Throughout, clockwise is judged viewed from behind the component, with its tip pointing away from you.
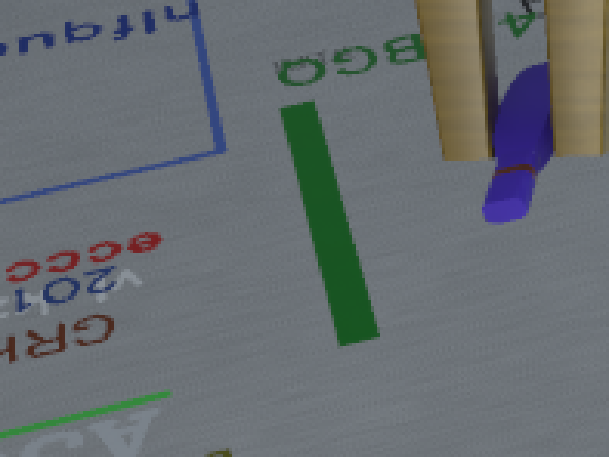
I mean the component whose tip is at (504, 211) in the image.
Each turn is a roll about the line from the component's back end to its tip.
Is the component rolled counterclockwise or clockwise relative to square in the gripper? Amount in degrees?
clockwise, 12 degrees
